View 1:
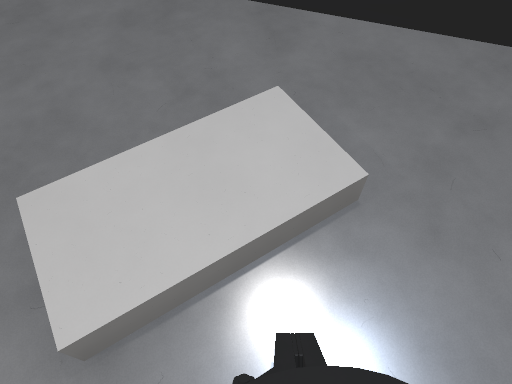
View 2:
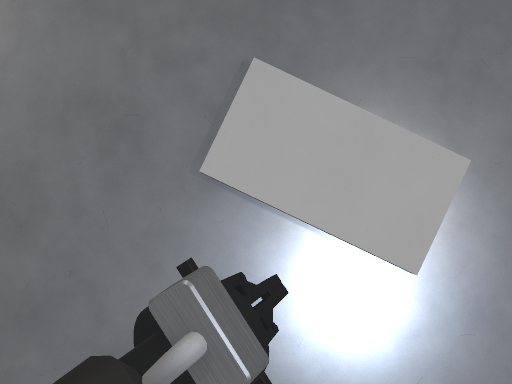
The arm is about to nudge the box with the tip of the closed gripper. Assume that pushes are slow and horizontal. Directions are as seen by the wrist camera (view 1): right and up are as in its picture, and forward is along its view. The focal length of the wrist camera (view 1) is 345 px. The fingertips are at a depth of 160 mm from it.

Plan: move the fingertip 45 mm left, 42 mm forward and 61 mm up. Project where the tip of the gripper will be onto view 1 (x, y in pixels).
(209, 208)

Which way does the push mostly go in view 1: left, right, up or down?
up

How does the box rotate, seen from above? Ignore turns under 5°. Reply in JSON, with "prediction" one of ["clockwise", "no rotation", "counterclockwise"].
{"prediction": "no rotation"}

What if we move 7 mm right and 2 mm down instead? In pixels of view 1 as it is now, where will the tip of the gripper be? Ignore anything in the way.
(310, 347)
